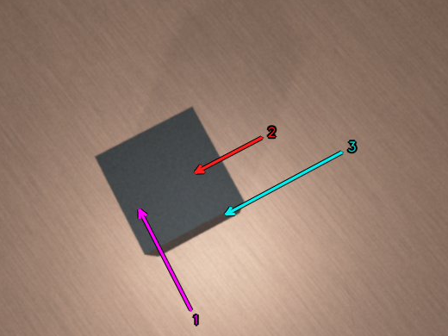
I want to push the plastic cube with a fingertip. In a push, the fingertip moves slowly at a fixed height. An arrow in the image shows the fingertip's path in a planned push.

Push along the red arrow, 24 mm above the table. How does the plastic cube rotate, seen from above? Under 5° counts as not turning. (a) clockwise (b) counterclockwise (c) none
c
